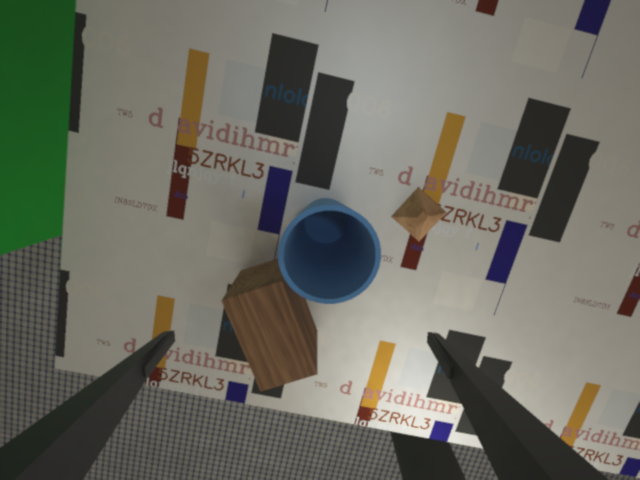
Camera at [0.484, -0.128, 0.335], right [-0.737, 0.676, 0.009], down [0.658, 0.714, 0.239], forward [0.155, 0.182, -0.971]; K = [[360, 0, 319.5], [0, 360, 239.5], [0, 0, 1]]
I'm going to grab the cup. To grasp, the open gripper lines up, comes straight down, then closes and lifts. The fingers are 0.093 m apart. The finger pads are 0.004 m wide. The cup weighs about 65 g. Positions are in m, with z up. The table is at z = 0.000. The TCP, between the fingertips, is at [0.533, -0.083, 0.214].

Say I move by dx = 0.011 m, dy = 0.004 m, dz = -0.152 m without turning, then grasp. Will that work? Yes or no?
No

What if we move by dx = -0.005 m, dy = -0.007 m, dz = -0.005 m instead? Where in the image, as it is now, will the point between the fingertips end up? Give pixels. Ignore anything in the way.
[300, 308]

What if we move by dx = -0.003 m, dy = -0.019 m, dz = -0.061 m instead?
[286, 250]

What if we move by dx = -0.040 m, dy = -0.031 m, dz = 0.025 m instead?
[326, 216]
